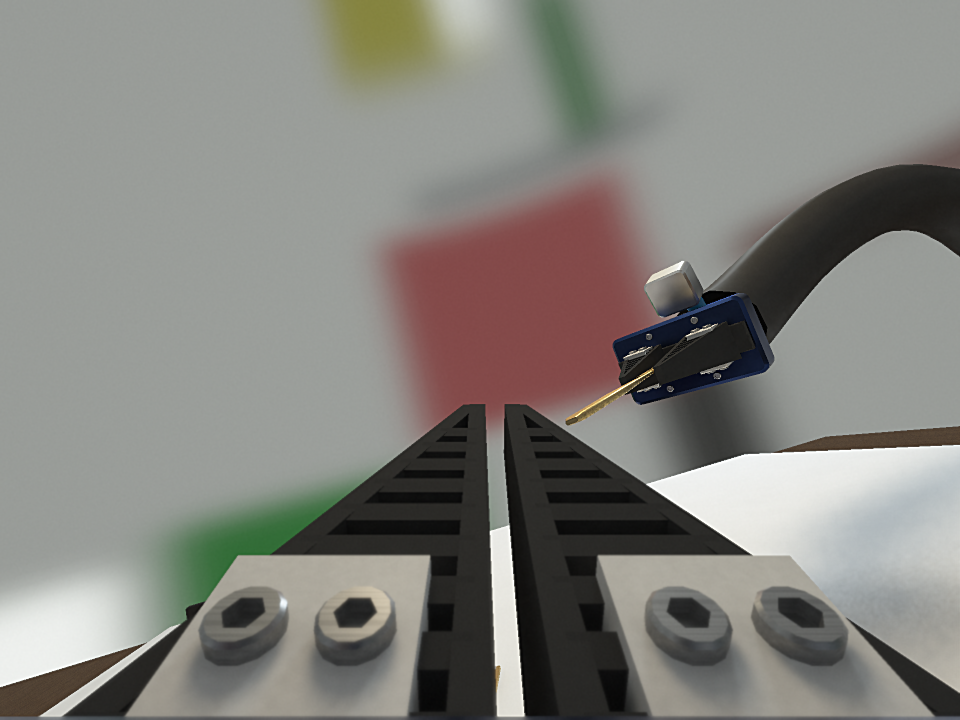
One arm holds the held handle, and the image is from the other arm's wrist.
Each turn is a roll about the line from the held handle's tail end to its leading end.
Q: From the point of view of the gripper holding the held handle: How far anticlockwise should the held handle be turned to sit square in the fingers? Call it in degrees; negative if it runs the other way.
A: +6
